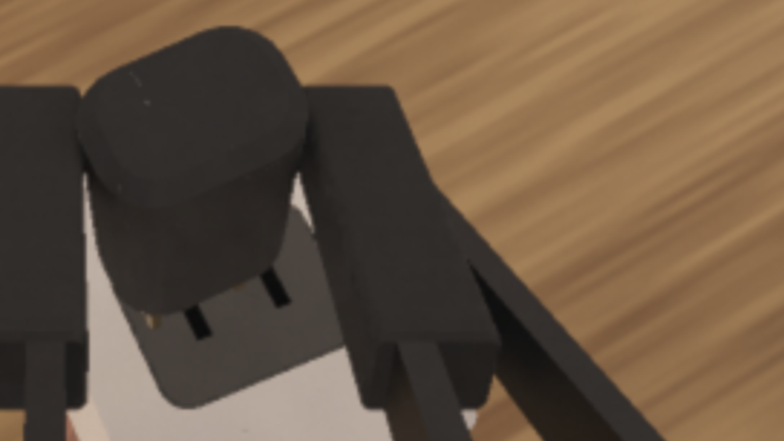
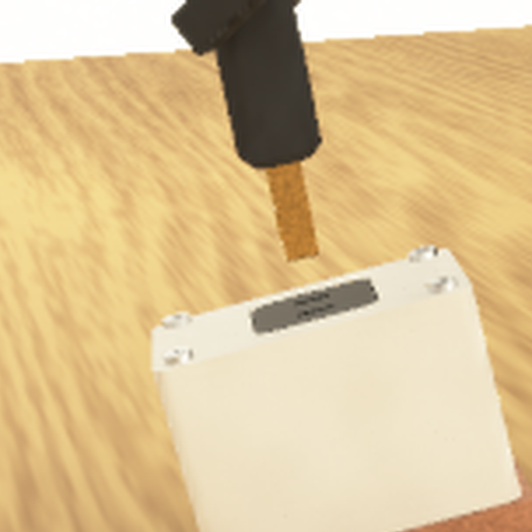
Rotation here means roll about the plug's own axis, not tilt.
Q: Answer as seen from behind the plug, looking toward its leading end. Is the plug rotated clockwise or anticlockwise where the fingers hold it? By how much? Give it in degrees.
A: 24° anticlockwise

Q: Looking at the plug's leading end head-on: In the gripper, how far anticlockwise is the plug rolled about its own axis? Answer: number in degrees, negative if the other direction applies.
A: -24
